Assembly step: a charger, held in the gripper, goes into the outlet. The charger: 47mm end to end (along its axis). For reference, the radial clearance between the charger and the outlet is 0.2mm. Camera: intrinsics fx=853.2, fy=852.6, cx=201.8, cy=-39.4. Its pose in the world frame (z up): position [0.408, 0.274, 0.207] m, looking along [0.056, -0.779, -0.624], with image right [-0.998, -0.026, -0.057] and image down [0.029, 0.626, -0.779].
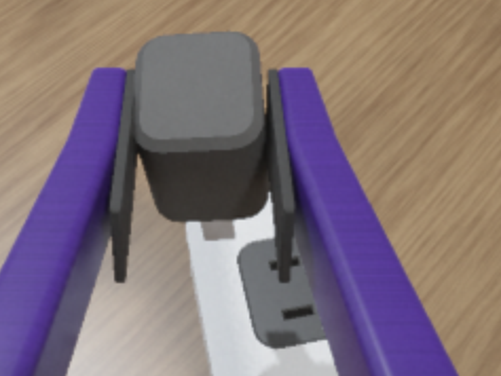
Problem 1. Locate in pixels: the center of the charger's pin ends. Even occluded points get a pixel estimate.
[219, 207]
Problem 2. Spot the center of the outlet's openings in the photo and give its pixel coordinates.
[291, 287]
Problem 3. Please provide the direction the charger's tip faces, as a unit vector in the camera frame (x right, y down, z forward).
[0.10, 0.66, 0.75]
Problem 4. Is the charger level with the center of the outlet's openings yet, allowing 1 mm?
No
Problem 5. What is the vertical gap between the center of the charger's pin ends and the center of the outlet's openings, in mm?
35
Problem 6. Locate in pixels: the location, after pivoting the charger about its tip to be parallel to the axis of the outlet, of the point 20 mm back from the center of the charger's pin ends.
[214, 145]
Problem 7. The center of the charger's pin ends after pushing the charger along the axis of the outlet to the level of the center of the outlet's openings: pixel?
[226, 299]
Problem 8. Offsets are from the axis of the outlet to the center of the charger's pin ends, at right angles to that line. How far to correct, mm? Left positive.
-15 mm
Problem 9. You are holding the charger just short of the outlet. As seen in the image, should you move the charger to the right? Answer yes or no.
Yes
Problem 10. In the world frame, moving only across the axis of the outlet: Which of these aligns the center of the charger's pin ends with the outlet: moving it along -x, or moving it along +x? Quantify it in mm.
15 mm -x
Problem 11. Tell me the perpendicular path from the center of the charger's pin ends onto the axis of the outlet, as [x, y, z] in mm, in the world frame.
[-15.3, -2.9, 0.0]
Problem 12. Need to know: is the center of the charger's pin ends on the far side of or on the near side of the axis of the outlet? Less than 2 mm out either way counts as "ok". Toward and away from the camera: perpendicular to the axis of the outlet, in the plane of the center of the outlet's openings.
Near side
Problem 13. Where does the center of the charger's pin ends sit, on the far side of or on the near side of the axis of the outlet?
Near side
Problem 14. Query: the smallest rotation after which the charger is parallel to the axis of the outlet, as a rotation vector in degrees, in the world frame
[10, -2, 0]
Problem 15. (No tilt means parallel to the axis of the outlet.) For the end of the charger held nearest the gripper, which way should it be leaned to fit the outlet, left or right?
right
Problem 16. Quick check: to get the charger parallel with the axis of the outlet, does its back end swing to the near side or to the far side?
Far side
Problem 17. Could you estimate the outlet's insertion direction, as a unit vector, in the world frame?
[0.00, 0.00, -1.00]
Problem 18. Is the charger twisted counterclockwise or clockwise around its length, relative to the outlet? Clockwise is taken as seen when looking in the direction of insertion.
Clockwise
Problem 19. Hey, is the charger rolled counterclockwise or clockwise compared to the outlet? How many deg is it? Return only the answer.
11 degrees clockwise
